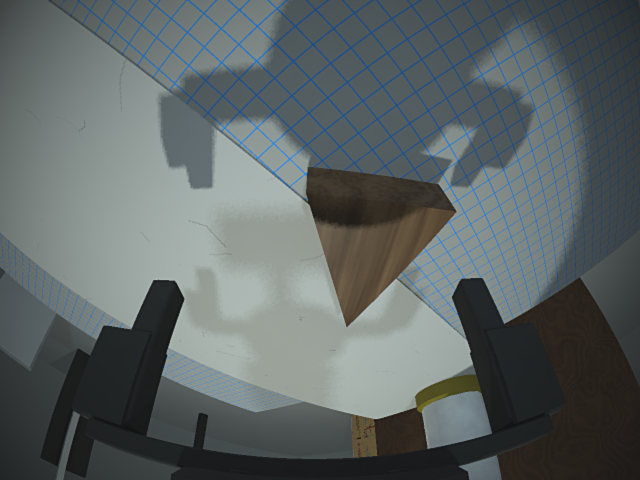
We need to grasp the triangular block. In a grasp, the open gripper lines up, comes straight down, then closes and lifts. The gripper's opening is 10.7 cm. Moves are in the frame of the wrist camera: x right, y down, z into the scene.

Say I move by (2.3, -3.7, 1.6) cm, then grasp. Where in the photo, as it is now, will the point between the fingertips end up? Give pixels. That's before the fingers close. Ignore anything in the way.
(372, 196)

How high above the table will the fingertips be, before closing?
0.9 cm

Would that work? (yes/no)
yes

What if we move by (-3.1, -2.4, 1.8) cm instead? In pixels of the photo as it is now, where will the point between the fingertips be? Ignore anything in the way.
(246, 227)

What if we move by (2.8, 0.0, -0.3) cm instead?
(394, 290)

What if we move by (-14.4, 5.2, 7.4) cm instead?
(129, 332)

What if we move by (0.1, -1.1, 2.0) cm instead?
(321, 257)

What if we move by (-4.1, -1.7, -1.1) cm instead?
(198, 244)

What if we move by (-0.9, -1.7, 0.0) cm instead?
(292, 243)
